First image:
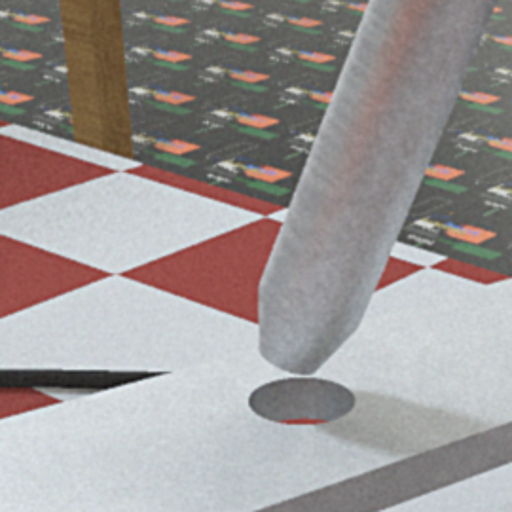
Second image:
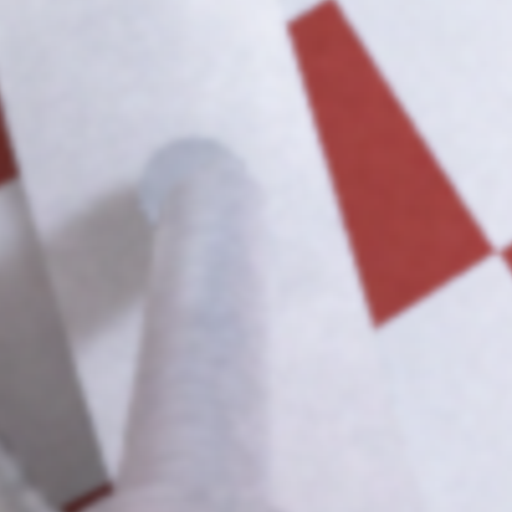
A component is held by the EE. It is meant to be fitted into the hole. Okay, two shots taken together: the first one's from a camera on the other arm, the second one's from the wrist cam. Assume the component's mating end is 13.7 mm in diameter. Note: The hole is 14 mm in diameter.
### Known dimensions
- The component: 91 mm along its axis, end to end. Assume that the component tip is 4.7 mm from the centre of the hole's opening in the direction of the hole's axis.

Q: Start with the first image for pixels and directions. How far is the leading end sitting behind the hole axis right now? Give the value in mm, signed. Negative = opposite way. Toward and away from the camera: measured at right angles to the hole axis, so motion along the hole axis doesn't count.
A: +3

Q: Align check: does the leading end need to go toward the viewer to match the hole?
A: yes

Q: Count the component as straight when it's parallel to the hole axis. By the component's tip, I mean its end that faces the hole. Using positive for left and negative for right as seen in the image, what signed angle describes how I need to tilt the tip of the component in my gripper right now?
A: -22°

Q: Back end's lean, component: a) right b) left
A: a

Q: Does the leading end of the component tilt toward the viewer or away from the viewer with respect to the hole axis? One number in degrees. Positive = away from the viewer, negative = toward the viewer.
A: -1
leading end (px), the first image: [287, 359]
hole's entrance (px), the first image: [302, 400]
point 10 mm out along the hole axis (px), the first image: [299, 330]
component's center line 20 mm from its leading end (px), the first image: [343, 223]
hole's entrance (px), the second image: [194, 190]
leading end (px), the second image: [220, 187]
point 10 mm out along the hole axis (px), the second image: [198, 199]
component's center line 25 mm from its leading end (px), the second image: [212, 292]
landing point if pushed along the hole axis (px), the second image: [217, 183]
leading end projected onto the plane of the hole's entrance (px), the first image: [288, 391]

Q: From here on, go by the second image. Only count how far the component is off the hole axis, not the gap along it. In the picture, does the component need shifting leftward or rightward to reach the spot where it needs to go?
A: It needs shifting leftward.
